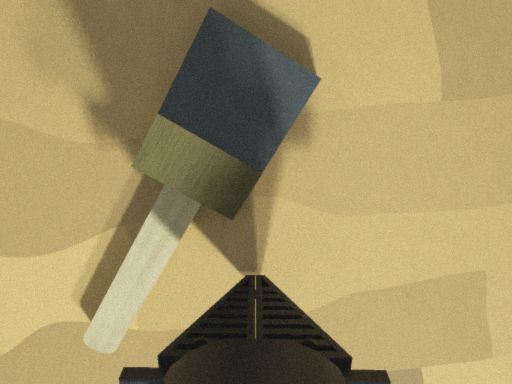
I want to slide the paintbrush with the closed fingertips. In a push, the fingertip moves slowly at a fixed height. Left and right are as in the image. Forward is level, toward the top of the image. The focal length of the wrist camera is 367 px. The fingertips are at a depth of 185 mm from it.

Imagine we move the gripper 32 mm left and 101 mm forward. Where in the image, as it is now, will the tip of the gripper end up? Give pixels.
[177, 75]

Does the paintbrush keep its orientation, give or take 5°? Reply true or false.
false

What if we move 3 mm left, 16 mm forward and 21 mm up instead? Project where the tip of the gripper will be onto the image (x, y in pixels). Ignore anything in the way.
[247, 281]

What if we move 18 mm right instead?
[291, 284]

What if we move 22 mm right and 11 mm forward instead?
[299, 266]

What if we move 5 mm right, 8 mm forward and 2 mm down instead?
[265, 269]
